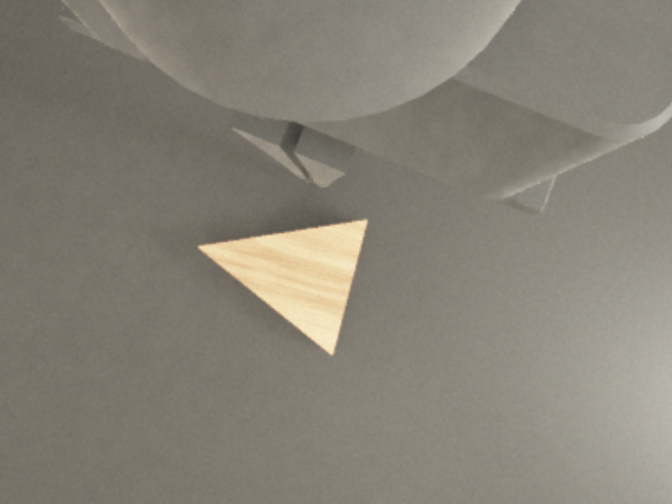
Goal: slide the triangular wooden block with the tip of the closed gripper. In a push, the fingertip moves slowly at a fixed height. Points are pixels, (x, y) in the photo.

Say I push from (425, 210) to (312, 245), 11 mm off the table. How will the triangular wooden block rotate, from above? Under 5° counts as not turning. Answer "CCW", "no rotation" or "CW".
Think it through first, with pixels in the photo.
In the photo, it goes mostly left.
The center of mass is at (299, 273).
The push's line passes above the center of mass.
Pushing left, above the center of mass, turns it counterclockwise.
Answer: CCW
